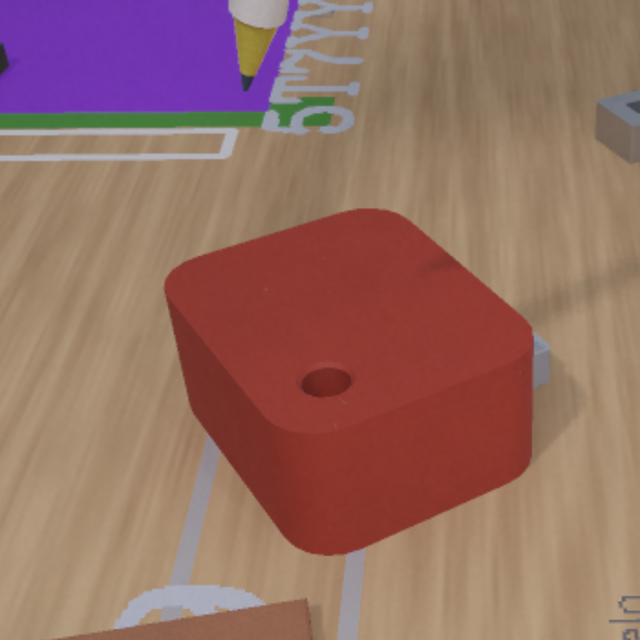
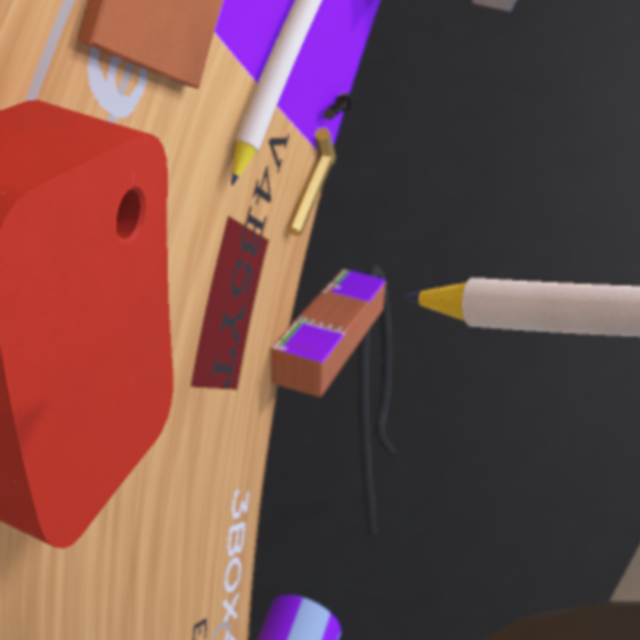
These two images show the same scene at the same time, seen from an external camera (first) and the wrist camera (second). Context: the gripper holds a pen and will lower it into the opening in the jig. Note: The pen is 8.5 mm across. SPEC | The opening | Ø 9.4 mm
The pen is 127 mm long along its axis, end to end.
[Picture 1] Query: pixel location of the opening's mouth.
(325, 379)
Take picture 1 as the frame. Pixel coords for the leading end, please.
(245, 90)
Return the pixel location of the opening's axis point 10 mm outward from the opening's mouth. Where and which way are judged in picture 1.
(320, 335)
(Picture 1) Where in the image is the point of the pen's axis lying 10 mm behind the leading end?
(254, 33)
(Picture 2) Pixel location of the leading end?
(405, 297)
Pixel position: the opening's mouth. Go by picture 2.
(131, 215)
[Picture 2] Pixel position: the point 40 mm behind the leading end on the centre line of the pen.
(613, 310)
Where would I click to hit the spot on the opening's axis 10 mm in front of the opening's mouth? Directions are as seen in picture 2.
(172, 228)
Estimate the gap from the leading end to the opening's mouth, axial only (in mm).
57.2 mm
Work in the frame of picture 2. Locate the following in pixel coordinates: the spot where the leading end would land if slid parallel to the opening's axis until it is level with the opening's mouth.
(146, 224)
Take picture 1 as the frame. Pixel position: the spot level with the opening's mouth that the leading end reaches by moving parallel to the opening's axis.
(288, 378)
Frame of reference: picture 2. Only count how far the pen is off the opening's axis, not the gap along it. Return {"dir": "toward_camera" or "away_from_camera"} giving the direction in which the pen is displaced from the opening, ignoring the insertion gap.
{"dir": "away_from_camera"}
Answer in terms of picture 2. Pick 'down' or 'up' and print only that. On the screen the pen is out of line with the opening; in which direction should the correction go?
up
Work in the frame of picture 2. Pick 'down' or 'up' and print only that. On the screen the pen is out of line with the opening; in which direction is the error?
down
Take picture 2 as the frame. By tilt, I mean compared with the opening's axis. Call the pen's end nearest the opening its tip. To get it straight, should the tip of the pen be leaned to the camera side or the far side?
Lean it 16° to the camera side.
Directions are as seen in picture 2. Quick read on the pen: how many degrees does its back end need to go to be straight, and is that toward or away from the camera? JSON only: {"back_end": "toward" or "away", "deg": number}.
{"back_end": "away", "deg": 16}
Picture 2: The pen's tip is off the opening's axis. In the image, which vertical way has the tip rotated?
Down
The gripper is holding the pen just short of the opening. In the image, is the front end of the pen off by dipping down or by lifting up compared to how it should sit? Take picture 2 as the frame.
down
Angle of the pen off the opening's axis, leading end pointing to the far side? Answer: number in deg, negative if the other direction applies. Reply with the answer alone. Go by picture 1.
10
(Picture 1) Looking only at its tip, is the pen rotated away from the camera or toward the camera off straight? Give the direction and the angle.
Away from the camera, 10°
